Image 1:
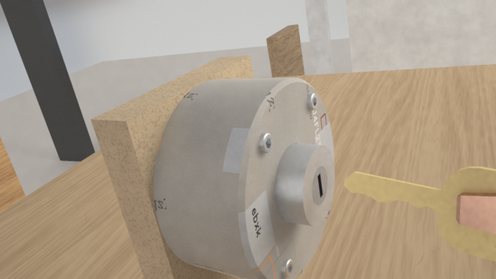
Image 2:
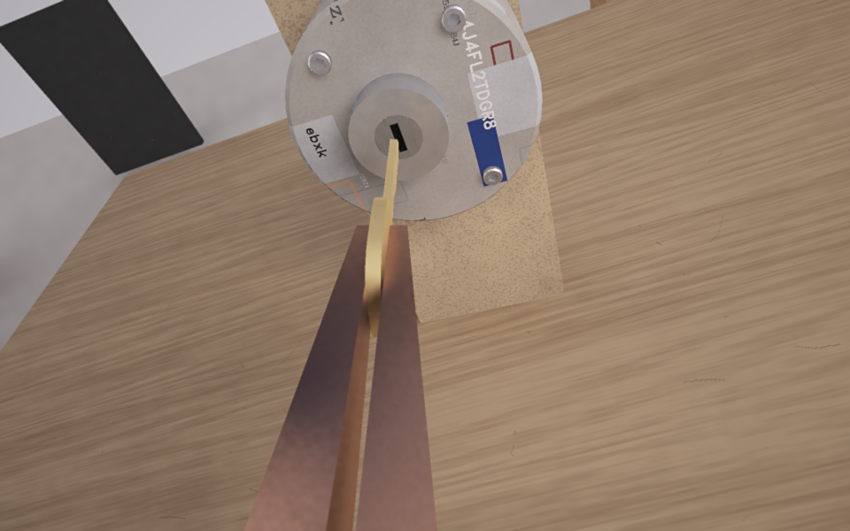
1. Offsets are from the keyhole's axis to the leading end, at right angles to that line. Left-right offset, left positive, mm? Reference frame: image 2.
0.8 mm
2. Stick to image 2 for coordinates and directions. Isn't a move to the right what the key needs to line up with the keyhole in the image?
Yes
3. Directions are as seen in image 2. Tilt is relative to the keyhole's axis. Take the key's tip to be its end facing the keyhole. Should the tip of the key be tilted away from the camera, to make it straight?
Yes
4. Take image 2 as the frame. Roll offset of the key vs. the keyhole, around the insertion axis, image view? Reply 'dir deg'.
cw 17
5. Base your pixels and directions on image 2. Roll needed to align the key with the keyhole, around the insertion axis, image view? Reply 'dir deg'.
ccw 17
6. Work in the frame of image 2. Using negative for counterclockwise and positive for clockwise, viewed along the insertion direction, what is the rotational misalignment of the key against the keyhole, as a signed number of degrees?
+17°
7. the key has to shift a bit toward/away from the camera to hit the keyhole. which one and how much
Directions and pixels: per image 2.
away, 2.6 mm
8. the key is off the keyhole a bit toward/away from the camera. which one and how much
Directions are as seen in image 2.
toward, 2.6 mm
